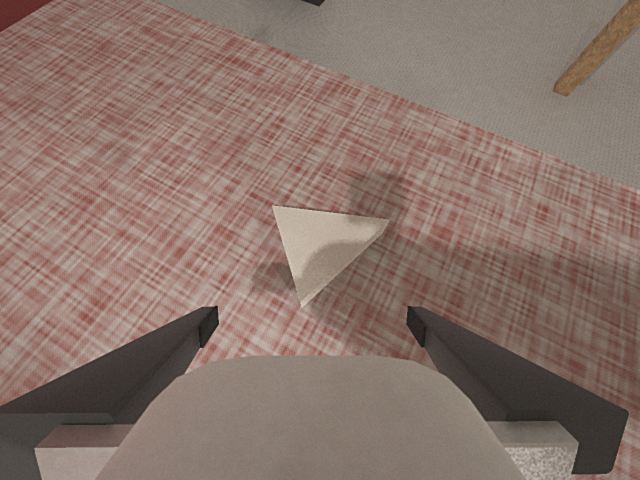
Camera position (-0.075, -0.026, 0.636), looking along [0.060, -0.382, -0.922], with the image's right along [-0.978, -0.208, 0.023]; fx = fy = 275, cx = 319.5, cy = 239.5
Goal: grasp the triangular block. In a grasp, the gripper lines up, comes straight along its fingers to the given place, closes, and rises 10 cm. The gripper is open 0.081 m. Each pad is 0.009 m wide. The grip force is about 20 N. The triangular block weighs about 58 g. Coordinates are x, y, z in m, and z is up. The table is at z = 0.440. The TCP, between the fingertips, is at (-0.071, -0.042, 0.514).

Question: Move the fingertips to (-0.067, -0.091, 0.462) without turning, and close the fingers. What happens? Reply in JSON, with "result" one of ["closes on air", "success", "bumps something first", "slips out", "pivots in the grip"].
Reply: {"result": "slips out"}
